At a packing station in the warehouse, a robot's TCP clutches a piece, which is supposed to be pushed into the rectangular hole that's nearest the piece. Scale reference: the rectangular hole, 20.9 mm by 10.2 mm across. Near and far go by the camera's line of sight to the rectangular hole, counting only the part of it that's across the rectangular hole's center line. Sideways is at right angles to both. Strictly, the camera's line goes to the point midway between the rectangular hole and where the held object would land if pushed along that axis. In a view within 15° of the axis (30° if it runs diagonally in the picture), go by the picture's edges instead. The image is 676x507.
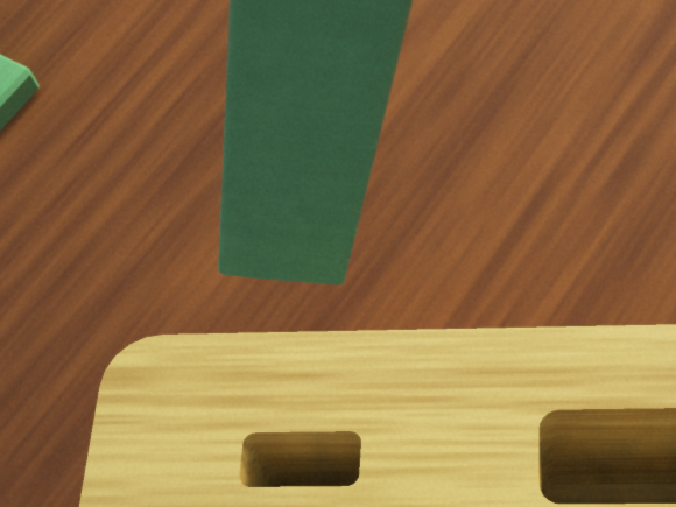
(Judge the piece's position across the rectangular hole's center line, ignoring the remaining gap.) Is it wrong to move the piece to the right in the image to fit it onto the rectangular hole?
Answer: Yes
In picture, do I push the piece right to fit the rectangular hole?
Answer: No
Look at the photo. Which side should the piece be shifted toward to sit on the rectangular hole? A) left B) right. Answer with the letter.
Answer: A
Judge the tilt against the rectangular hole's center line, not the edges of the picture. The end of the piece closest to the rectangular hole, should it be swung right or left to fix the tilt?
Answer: It should be swung right.
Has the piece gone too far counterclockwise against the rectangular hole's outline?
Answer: Yes
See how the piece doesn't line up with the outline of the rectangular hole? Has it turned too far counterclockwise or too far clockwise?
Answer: counterclockwise
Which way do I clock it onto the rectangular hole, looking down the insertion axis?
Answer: Clockwise
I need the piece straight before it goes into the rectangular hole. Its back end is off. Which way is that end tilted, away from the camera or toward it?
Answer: Toward the camera.
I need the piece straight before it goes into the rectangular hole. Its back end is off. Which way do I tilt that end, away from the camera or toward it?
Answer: Away from the camera.
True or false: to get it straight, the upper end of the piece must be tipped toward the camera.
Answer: False
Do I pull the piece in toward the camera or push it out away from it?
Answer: Pull it in toward the camera, 15 mm.
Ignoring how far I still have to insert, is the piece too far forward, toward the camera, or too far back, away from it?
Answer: It's too far back.
